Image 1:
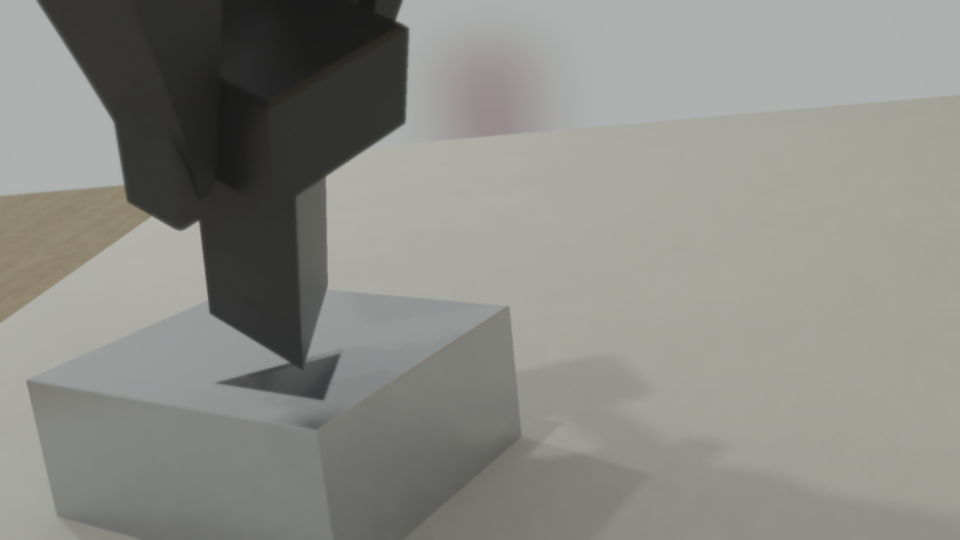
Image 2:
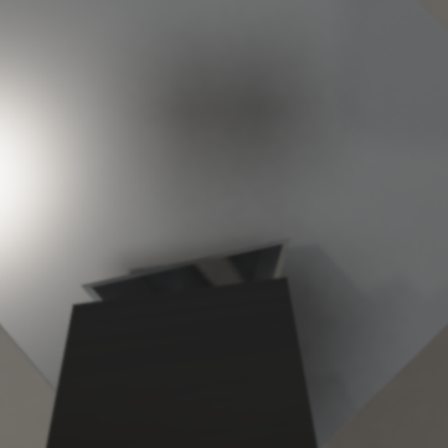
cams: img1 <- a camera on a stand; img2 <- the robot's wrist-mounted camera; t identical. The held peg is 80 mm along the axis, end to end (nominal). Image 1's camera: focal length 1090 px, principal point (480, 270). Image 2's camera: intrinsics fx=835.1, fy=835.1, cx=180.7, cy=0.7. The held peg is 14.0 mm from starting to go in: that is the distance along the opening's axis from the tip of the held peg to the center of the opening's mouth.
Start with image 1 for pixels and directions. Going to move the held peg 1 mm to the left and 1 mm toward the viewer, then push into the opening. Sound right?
Not yet. That move goes the wrong way. Swing the held peg's tail end 4° to the left and 26° away from the viewer, pivoting on its tip. Turn it 5° anticlockwise, as seen from its tail end. Shift the held peg 1 mm to the right and 1 mm toward the viewer. Then push it straight in.
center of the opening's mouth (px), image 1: (294, 376)
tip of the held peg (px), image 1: (280, 321)
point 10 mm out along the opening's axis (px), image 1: (288, 338)
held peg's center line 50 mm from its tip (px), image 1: (270, 151)
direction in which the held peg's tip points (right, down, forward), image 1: [-0.08, 0.76, 0.65]
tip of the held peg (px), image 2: (188, 340)
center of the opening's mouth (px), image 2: (199, 324)
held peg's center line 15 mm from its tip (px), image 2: (189, 425)
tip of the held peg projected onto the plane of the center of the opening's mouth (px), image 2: (192, 316)
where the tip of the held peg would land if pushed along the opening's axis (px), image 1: (288, 375)

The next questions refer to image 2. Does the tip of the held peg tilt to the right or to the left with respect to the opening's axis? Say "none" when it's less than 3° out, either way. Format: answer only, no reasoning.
none
